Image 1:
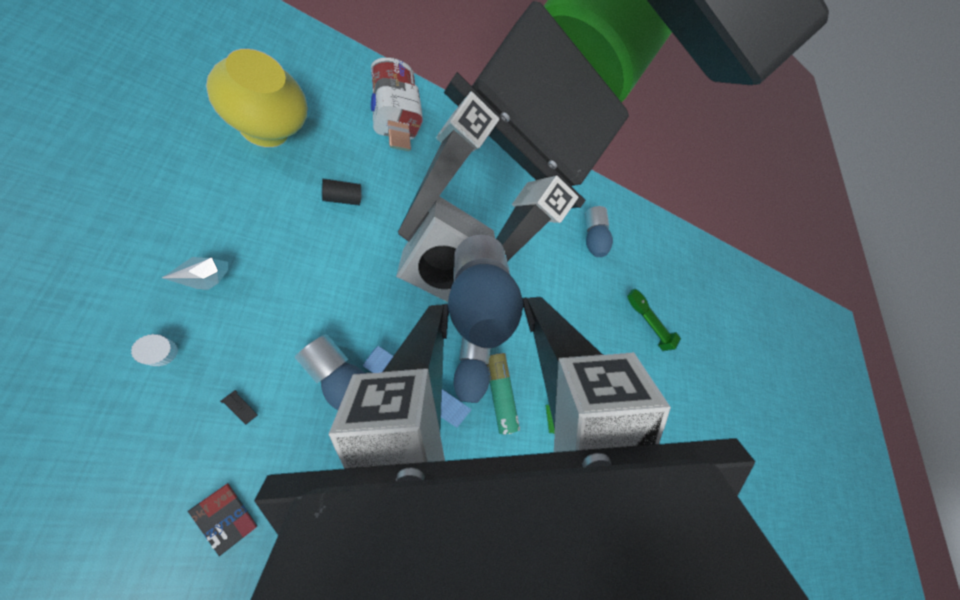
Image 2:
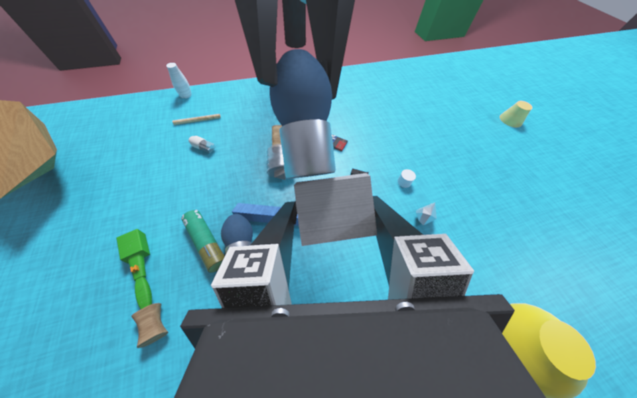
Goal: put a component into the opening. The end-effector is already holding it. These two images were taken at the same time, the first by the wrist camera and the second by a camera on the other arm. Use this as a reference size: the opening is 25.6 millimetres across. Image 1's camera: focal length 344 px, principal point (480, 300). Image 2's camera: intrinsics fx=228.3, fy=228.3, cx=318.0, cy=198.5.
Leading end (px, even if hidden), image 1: (479, 256)
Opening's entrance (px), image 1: (443, 268)
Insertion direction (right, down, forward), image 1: [-0.06, -0.59, 0.80]
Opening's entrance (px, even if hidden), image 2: (329, 178)
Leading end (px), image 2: (311, 175)
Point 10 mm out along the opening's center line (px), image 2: (327, 160)
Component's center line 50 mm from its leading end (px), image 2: (297, 69)
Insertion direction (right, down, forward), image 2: [0.12, 0.99, 0.06]
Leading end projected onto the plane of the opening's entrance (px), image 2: (311, 180)
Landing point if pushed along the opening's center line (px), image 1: (479, 254)

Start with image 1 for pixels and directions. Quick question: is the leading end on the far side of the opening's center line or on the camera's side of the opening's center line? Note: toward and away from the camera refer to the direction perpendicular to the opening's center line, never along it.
Camera's side

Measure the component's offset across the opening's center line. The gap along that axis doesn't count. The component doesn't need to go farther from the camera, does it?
Yes, it does.

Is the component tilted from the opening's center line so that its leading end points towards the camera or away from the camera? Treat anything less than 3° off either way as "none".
none

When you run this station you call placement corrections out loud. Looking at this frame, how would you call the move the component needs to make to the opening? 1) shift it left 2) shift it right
1

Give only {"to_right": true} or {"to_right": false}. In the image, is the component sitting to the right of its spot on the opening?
{"to_right": true}
